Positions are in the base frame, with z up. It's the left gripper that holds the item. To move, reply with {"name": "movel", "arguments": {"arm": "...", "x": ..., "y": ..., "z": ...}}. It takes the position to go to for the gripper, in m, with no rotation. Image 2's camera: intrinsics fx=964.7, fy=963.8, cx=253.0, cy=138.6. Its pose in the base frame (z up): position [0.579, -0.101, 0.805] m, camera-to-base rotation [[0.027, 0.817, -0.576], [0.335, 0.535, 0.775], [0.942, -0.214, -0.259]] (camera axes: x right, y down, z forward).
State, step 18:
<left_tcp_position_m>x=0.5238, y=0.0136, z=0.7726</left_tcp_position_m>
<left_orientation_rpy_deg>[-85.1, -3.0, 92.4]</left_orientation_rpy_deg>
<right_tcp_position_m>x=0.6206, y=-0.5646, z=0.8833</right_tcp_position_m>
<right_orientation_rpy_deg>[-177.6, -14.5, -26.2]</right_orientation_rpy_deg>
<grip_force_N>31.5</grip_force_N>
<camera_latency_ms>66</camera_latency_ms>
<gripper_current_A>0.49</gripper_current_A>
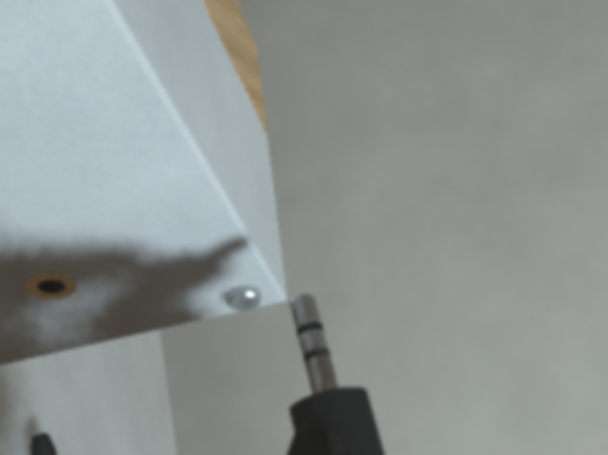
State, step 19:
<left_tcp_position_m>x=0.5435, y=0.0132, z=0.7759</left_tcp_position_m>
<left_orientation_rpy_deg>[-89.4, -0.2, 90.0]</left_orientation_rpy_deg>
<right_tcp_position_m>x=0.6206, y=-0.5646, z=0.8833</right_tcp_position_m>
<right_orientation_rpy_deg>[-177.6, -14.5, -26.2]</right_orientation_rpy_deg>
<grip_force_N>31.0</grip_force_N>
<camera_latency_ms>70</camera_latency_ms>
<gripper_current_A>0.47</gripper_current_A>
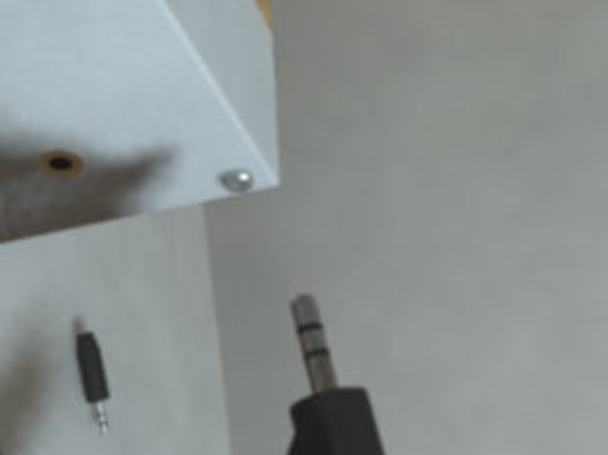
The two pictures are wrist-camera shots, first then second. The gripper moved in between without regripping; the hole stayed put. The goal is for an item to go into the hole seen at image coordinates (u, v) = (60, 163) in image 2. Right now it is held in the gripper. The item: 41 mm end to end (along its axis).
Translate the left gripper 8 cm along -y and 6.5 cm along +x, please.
{"name": "movel", "arguments": {"arm": "left", "x": 0.6085, "y": -0.0668, "z": 0.7759}}
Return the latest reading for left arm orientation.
[-89.4, -0.2, 90.0]
